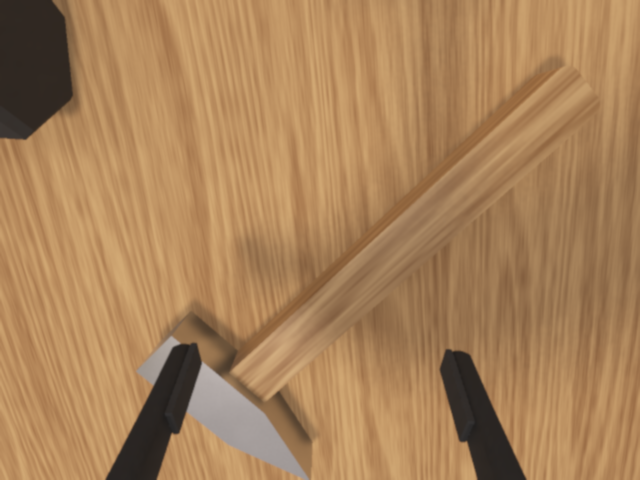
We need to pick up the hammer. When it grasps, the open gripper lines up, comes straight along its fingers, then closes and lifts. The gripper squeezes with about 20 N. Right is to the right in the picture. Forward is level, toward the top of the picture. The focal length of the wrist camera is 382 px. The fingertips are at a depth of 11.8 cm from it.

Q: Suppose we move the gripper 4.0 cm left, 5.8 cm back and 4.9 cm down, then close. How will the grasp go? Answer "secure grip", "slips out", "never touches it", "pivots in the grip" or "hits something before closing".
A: secure grip

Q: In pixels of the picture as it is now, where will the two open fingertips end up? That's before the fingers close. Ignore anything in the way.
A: (158, 403) and (316, 407)

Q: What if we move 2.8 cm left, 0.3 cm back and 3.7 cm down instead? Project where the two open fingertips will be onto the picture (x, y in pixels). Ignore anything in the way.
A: (162, 308) and (346, 312)

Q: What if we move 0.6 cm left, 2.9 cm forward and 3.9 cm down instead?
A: (211, 232) and (403, 236)

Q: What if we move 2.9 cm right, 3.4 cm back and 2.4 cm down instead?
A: (300, 395) and (492, 401)

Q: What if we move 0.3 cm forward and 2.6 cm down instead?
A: (221, 308) and (422, 313)
